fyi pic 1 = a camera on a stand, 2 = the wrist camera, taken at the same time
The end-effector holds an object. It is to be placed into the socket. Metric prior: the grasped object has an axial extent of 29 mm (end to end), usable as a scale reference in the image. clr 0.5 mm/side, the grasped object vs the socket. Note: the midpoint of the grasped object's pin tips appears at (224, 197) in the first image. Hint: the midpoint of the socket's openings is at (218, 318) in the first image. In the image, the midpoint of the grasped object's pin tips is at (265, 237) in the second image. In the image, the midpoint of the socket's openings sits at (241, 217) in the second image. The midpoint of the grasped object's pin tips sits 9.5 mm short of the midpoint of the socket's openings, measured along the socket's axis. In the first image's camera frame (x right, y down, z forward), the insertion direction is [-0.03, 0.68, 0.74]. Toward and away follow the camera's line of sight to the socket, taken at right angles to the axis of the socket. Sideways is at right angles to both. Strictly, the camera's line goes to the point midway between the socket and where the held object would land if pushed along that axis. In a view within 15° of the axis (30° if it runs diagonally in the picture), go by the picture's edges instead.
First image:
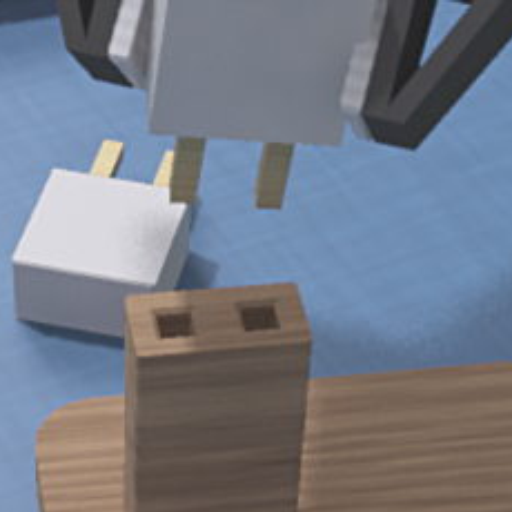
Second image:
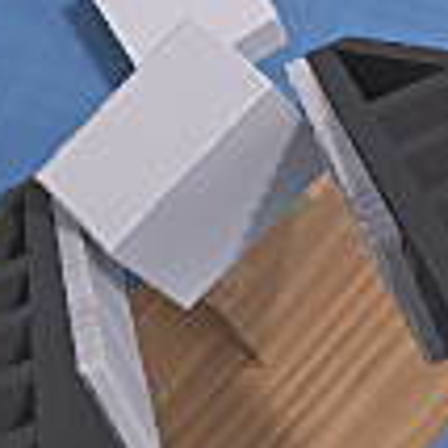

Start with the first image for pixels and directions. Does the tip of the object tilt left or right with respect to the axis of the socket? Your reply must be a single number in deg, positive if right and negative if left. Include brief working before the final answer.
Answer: Tip at (224, 197)
20 mm back along its center line: (256, 29)
If it were straight, that would be at (233, 11)
The difference has a component of 23.7 px right
At about 11.7 px/mm, that's 23.7 / 11.7 = 2.0 mm
Its top leans asin(2.0 / 20) = 6° that way, so its tip points left
So: -6
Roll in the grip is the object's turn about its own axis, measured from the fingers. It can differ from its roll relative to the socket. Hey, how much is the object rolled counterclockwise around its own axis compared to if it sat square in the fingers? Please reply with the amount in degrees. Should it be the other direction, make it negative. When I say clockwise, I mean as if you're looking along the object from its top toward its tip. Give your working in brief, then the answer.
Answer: Across its tip, its midline runs from (168, 194) to (280, 200)
Square in the fingers, that would run from (171, 179) to (277, 215)
So it's rolled about 21° counterclockwise
So: 21
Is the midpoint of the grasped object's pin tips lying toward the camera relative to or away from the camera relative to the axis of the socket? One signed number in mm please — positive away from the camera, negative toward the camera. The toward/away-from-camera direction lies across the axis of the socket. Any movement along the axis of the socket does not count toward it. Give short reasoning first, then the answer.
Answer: The first image: tip at (224, 197), socket at (218, 318)
The second image: tip at (265, 237), socket at (241, 217)
Let g be the gap along the axis, d the offset away from the first image's camera, and s the offset to the right in the first image
s ≈ 0.1 mm
In the first image it looks 11.1 mm out along the axis: 0.75 g + 0.66 d = 11.1
In the second image it looks -2.6 mm out along the axis: 0.32 g - 0.94 d - 0.15 s = -2.6
Solving: g = 9.5 mm, d = 6.0 mm
So: 6.0
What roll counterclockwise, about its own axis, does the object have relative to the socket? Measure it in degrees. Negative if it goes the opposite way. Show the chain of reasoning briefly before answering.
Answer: Across its tip, its midline runs from (168, 194) to (280, 200)
Matched to the socket, that would run from (169, 198) to (279, 196)
So it's rolled about 6° clockwise
So: -6
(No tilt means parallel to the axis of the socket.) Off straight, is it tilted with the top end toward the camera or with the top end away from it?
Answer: Top toward
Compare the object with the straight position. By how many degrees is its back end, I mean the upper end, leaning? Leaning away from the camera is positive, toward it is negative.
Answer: -6°
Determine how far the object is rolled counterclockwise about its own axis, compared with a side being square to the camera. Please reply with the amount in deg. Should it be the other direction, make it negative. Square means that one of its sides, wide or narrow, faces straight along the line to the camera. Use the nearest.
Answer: 10
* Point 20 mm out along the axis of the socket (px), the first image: (226, 145)
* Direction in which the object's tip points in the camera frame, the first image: [-0.12, 0.59, 0.80]
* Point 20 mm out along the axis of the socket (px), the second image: (202, 152)
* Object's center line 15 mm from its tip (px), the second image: (210, 187)
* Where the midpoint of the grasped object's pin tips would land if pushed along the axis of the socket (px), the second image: (280, 264)
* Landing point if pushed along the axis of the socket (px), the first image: (221, 276)
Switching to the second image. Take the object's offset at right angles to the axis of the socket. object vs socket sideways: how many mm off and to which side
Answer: 1.0 mm, right
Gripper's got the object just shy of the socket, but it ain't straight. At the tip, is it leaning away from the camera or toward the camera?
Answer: Toward
